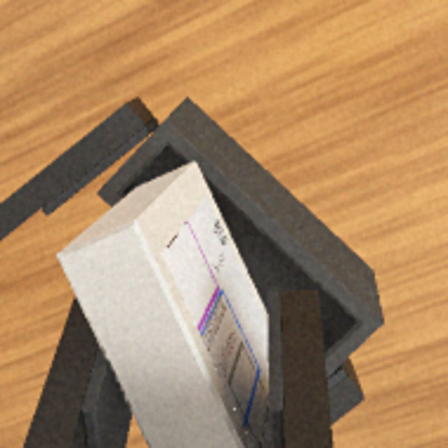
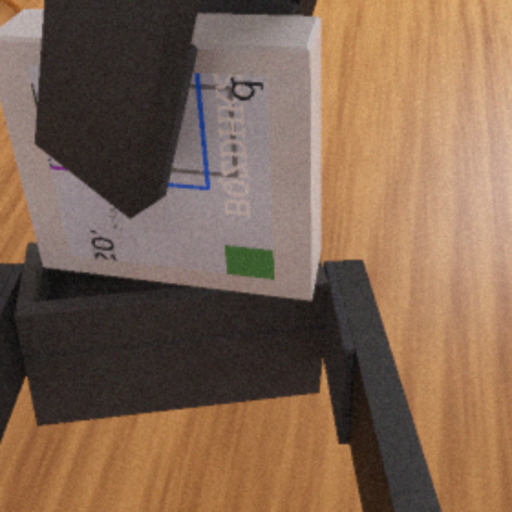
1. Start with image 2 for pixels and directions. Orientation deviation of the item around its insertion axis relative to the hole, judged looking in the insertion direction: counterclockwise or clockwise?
clockwise

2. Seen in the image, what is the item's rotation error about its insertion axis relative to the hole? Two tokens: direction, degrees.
clockwise 22

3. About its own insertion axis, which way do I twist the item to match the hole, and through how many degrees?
Counterclockwise, through 22 degrees.

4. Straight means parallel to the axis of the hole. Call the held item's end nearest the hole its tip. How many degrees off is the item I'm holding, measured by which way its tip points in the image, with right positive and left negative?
4°

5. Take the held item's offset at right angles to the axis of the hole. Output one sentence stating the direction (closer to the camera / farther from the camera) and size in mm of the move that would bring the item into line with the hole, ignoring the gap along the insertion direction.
Move it 6.4 mm farther from the camera.

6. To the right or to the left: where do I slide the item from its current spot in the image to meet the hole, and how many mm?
To the left, 1.9 mm

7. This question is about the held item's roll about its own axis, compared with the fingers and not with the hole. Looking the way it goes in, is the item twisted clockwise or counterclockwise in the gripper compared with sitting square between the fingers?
It's twisted counterclockwise in the gripper.

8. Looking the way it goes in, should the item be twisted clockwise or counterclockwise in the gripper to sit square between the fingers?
It should be twisted clockwise in the gripper.
